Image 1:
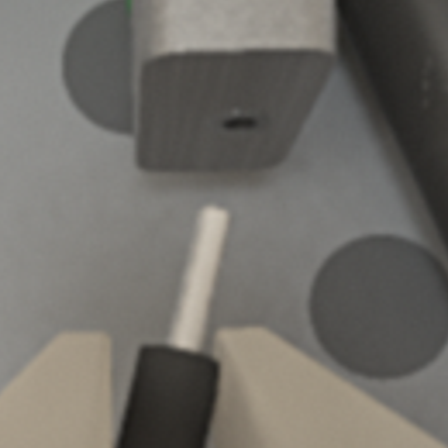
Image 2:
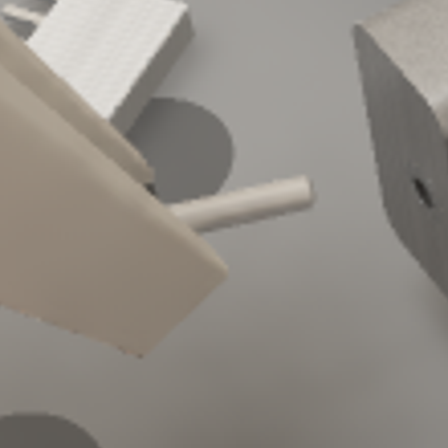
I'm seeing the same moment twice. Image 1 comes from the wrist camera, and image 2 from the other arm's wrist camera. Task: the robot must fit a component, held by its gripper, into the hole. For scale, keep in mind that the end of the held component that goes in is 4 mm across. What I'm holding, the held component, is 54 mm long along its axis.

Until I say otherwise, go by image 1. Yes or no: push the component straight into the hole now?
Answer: No. Swing the component's rear end 14.0° right and 7.5° to the far side, pivoting on its leading end. Shift the component 3.1 mm right and 5.8 mm to the far side. Then guide it straight in.
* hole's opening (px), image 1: (239, 123)
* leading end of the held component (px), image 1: (216, 210)
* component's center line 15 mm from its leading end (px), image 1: (187, 333)
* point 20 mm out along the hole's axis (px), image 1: (245, 284)
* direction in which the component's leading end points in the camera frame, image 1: [0.24, -0.96, 0.15]
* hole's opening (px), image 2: (423, 192)
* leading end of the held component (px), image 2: (312, 191)
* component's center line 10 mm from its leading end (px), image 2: (229, 209)
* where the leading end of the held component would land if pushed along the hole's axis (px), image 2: (402, 143)
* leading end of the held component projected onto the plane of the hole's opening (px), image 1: (213, 107)
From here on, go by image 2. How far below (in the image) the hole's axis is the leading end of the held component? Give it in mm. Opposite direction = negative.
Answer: -6.3
